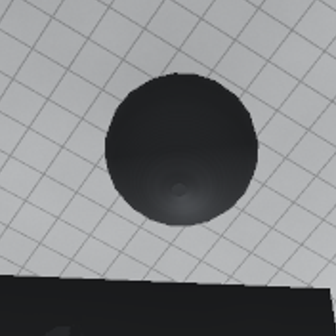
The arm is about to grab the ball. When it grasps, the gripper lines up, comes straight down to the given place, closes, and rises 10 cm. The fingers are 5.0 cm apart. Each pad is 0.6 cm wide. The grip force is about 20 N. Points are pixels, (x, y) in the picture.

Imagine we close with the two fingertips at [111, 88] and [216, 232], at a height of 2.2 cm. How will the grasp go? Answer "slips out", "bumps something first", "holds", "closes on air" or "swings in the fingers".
holds
